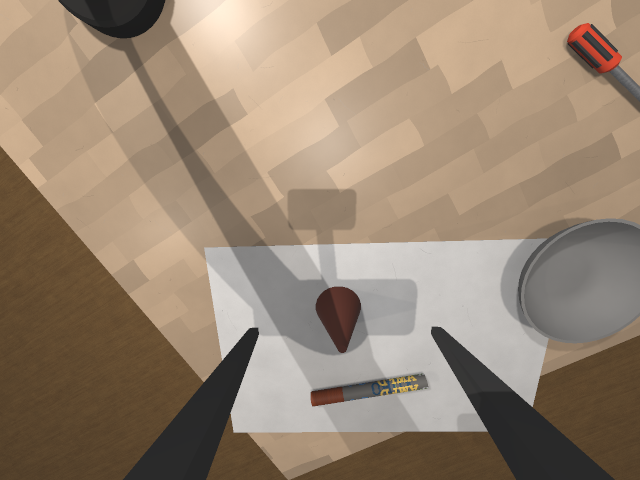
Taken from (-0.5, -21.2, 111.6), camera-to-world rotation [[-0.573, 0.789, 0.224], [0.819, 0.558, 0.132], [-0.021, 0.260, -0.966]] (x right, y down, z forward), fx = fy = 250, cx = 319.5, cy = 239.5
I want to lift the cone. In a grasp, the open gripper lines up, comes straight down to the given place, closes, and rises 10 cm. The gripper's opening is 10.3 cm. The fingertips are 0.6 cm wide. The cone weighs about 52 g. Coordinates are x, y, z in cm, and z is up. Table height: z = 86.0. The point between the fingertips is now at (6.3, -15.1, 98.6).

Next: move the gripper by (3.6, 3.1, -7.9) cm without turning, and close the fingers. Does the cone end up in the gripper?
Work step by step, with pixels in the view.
Open fingertips: (287, 323) and (396, 322)
Their height above the table: 4.7 cm
Way in: clear.
The fingers overlap it by 1.2 cm from their tips.
They only catch its edge, so the first finger pushes it aside.
Answer: No

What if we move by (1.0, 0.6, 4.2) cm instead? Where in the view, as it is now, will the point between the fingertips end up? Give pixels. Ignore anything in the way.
(347, 410)

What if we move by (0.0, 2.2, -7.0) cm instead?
(358, 294)

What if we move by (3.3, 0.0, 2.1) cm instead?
(310, 396)

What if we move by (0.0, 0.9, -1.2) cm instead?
(354, 326)
